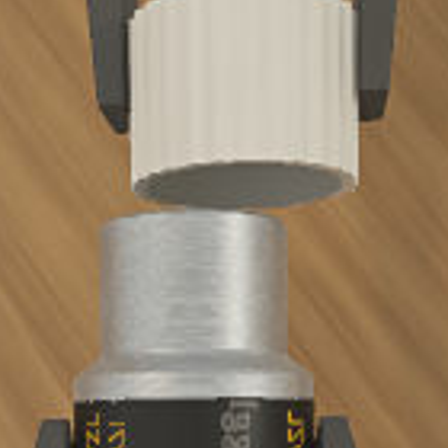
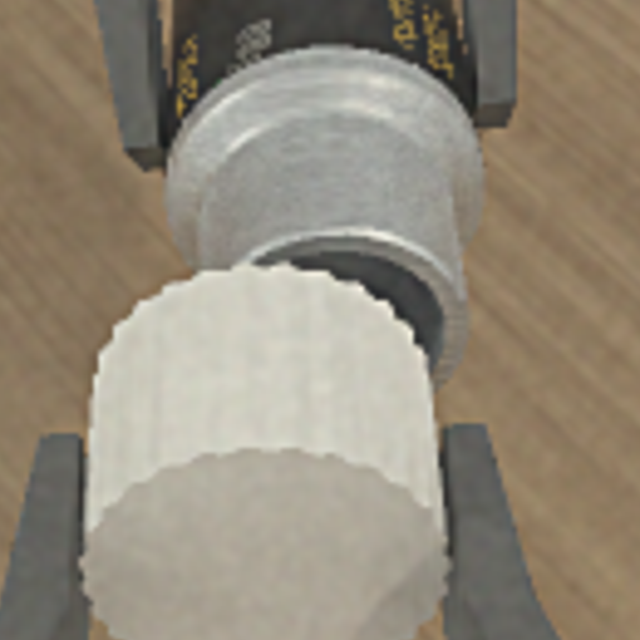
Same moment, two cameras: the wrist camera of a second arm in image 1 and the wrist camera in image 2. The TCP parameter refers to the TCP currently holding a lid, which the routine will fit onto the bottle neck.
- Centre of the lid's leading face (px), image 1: (243, 188)
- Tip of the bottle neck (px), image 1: (191, 227)
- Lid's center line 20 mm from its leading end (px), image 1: (242, 55)
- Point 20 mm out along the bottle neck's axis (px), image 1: (190, 94)
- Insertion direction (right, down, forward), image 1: [0.01, 1.00, 0.02]
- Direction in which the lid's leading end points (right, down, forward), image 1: [0.01, 1.00, 0.02]
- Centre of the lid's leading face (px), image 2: (260, 394)
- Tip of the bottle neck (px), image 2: (334, 339)
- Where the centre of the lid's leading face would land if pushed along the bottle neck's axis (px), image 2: (259, 354)
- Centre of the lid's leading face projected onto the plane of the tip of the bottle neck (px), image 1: (243, 227)

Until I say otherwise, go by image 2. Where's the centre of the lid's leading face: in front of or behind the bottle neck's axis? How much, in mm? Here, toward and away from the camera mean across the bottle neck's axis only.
Behind, 2 mm

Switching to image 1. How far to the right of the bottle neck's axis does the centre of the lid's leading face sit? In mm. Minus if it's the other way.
8

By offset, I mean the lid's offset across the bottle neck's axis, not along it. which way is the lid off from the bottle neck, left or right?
right
